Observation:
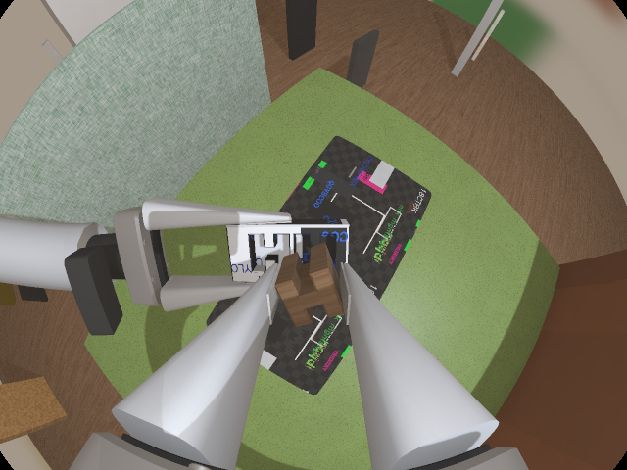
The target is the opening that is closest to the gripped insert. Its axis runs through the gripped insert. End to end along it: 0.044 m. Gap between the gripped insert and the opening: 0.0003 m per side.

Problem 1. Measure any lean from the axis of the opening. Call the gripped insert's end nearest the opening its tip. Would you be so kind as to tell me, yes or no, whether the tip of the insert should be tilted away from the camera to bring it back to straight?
Yes

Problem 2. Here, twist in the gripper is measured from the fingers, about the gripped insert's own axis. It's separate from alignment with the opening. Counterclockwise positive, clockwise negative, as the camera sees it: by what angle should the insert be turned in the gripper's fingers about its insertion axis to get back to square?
-20°

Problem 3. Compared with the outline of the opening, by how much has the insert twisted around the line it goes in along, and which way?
Anticlockwise, 20°.

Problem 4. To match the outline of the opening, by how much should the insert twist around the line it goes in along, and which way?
Clockwise, 20°.

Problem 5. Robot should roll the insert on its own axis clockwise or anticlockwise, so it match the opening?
clockwise

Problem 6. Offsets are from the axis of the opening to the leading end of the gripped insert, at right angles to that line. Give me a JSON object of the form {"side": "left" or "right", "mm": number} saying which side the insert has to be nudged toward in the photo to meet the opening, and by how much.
{"side": "right", "mm": 1.8}

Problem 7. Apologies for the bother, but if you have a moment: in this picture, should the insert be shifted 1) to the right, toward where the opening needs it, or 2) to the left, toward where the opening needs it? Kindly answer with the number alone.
1

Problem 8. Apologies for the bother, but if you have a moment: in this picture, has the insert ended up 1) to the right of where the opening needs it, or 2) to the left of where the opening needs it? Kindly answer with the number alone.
2

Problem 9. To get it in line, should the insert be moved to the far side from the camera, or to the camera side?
To the camera side, 3.8 mm.

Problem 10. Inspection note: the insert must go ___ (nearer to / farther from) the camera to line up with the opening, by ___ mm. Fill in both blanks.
Nearer to, 3.8 mm

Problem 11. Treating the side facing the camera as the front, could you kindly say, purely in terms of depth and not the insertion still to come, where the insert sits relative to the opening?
Behind it
